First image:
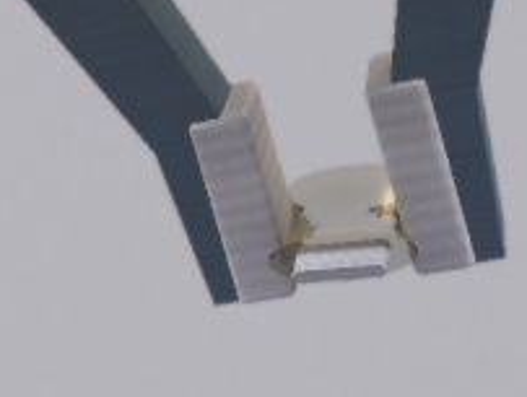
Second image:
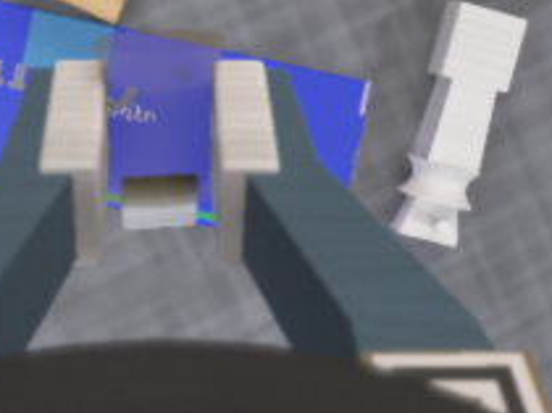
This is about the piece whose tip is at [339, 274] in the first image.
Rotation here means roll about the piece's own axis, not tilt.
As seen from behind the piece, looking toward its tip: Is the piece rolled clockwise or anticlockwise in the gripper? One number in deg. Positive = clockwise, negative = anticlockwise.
-5
